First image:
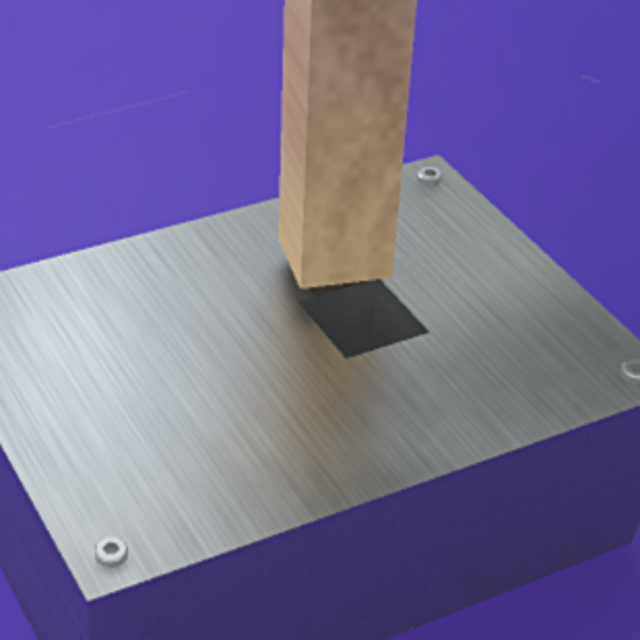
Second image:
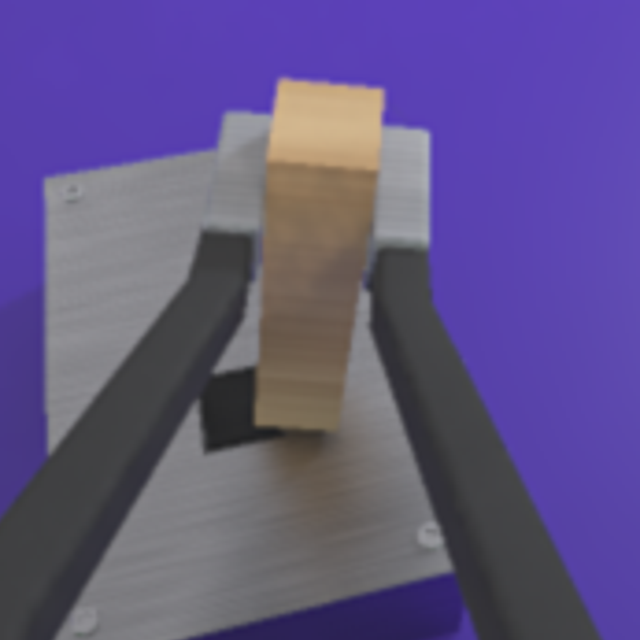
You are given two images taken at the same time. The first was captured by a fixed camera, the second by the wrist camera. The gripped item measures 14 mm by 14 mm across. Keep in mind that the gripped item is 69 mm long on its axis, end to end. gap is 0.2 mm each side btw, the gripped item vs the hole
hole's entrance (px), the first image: [363, 317]
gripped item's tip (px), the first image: [334, 257]
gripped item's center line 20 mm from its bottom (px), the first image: [341, 137]
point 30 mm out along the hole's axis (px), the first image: [388, 140]
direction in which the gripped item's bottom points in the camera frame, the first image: [0.02, 0.75, 0.66]
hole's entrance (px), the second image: [240, 406]
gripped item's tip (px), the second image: [300, 389]
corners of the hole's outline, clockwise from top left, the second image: [194, 377], [274, 360], [287, 436], [203, 455]
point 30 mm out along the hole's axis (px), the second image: [224, 316]
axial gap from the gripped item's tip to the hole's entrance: 3.3 mm
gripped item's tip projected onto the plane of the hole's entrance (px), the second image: [301, 397]
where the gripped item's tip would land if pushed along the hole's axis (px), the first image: [332, 275]
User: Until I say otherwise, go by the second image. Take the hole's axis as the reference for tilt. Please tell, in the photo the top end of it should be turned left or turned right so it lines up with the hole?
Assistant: left
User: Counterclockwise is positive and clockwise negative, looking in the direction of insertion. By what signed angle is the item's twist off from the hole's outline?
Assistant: -15°
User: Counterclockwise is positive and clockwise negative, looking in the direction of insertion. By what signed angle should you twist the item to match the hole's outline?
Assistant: +15°
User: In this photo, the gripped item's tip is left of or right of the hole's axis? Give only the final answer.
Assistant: right
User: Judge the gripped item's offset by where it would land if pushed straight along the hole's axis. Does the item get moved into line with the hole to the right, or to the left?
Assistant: left
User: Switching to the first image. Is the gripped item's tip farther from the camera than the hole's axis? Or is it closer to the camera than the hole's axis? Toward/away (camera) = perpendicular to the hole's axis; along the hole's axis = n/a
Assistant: farther
